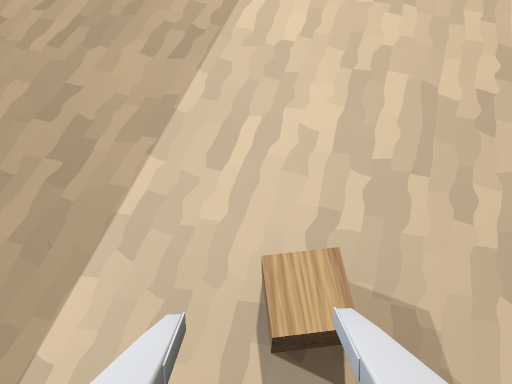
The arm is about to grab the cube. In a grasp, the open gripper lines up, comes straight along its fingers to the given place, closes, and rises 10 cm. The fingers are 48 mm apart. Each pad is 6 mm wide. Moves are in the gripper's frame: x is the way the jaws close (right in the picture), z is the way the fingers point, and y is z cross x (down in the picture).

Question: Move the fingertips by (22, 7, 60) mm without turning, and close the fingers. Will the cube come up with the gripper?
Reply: Yes.

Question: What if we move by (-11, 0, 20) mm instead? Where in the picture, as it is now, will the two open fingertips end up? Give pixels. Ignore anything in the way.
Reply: (166, 297) and (294, 292)

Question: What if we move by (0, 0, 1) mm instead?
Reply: (185, 320) and (333, 315)

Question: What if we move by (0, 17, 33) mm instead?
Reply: (200, 323) and (316, 319)

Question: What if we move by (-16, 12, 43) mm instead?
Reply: (168, 302) and (277, 298)
